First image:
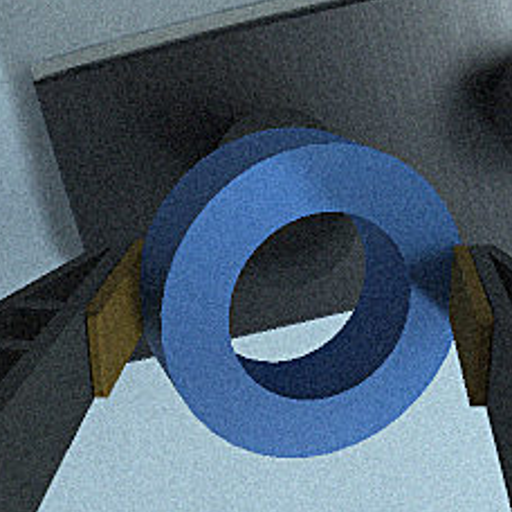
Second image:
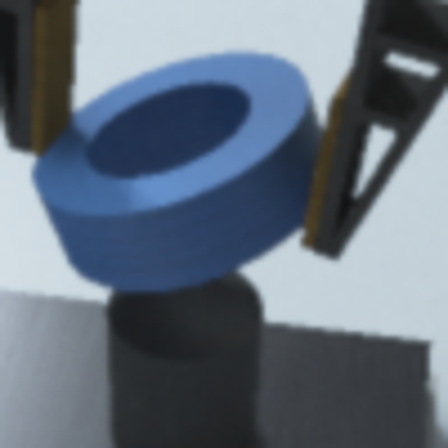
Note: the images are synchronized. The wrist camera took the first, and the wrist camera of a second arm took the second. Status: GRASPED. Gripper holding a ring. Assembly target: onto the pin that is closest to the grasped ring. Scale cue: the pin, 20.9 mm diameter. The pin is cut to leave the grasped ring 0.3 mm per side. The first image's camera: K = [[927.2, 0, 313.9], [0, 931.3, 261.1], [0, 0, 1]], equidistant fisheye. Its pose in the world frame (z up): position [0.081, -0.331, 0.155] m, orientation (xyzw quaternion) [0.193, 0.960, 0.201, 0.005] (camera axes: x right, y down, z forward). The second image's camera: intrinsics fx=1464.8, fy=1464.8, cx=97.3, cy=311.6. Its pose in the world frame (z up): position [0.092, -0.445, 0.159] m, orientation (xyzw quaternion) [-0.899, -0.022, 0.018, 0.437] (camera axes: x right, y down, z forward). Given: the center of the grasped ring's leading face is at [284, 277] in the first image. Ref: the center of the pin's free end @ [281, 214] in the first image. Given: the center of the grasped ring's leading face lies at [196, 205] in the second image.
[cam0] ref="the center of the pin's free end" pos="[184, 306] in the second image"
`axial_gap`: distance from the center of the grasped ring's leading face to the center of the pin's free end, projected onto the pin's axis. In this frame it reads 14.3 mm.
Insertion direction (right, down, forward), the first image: [-0.05, -0.32, 0.95]
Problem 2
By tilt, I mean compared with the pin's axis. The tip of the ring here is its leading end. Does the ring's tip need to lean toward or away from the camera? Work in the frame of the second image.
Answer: It needs to lean away from the camera.
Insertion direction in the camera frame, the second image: [0.03, 0.74, 0.67]
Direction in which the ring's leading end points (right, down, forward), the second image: [0.34, 0.77, 0.53]
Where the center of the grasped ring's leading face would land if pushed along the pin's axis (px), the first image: [281, 241]
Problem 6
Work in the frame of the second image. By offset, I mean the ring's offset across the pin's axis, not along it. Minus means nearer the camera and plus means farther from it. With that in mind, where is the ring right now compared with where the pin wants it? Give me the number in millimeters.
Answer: +3.4 mm
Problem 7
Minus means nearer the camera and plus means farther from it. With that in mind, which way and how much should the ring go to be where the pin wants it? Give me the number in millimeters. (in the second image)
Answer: -3.4 mm
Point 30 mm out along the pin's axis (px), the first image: [286, 295]
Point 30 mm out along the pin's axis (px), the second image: [187, 118]
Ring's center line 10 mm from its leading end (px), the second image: [171, 139]
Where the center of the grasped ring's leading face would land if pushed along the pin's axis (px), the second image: [195, 289]
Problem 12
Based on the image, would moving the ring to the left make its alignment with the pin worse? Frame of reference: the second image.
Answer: No
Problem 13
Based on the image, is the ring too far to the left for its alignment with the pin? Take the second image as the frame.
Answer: No
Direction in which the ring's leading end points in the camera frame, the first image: [-0.39, -0.27, 0.88]
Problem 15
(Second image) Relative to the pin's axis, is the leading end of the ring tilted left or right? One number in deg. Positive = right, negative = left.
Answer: 19
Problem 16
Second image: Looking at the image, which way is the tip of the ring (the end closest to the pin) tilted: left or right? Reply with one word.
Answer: right
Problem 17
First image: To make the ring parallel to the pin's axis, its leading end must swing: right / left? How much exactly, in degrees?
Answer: 20 deg right
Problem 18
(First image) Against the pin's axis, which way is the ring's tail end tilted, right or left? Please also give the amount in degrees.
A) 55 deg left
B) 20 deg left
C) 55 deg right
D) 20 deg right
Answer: D
